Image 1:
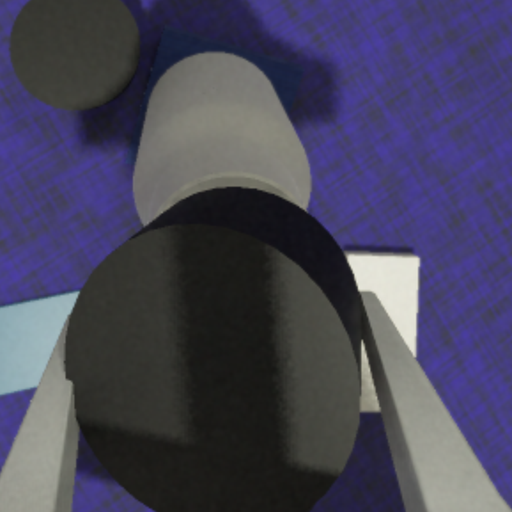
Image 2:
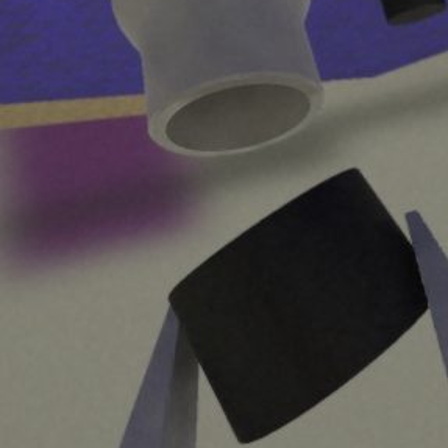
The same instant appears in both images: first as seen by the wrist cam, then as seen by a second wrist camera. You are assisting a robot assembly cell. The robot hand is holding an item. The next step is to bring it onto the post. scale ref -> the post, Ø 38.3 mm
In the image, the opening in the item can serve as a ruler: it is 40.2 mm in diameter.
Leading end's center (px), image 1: (239, 305)
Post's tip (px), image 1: (231, 253)
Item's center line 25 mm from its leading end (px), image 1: (203, 376)
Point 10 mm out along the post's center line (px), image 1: (234, 279)
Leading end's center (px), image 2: (267, 231)
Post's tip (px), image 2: (239, 120)
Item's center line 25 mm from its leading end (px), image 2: (341, 354)
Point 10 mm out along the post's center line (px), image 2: (248, 164)
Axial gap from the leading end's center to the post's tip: 23.1 mm
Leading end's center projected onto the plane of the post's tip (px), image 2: (246, 125)
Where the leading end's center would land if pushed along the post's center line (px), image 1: (230, 239)
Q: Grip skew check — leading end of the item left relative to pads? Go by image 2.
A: Yes
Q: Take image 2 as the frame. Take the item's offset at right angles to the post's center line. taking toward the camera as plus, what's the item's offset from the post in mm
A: -3.2 mm
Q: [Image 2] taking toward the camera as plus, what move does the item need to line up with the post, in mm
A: +3.2 mm
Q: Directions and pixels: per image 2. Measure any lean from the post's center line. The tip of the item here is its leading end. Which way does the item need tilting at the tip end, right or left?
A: Right
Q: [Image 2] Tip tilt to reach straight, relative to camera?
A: 7° away from the camera.
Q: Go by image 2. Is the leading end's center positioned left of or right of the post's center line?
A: Right
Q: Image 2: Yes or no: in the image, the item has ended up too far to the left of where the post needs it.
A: No
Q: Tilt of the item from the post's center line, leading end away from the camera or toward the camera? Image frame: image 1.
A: Away
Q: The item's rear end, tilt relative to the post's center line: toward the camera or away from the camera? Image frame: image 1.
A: Toward
